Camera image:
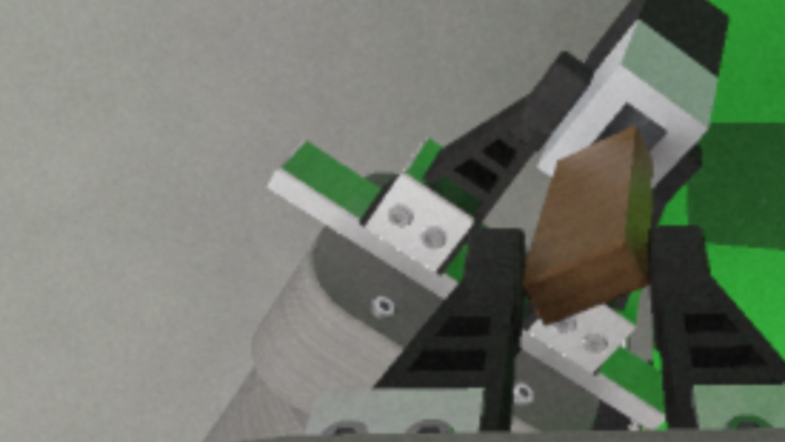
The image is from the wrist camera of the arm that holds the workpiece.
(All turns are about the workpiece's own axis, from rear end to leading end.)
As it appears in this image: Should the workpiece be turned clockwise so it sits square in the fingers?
Yes
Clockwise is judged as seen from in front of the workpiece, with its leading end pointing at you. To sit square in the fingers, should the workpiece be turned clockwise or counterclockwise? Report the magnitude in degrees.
26° counterclockwise
